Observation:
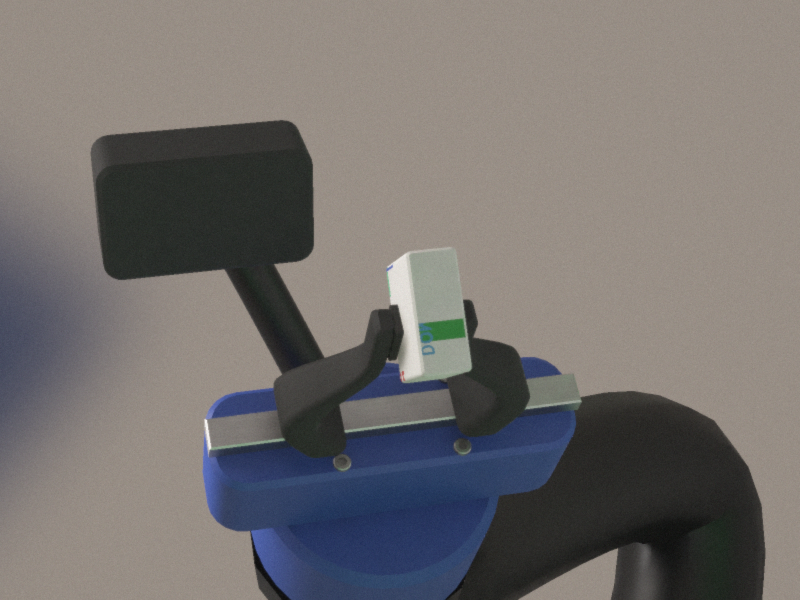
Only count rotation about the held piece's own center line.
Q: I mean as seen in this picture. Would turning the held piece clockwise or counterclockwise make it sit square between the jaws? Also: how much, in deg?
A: 0.0°
